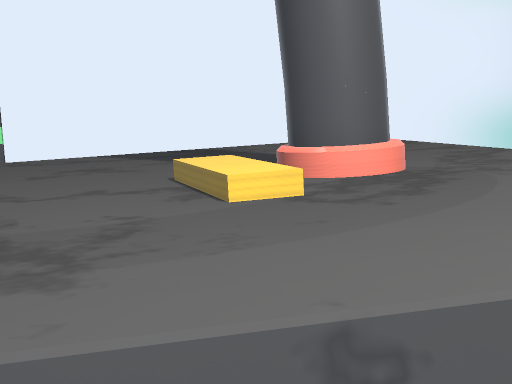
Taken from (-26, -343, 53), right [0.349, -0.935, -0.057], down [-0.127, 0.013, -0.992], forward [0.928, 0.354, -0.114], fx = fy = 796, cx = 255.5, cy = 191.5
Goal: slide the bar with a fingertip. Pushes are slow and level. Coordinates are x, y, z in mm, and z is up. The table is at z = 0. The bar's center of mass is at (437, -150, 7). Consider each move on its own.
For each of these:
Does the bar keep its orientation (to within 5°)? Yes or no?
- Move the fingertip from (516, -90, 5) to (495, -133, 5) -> No
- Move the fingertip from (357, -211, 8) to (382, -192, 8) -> Yes
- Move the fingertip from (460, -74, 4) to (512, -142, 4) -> No
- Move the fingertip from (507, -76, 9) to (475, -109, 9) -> Yes
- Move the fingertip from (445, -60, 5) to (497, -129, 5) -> No
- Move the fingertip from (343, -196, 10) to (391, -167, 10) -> Yes
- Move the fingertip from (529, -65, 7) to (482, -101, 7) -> Yes
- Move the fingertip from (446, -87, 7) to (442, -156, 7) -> No
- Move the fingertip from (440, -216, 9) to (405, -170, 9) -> No
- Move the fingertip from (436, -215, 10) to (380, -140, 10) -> No
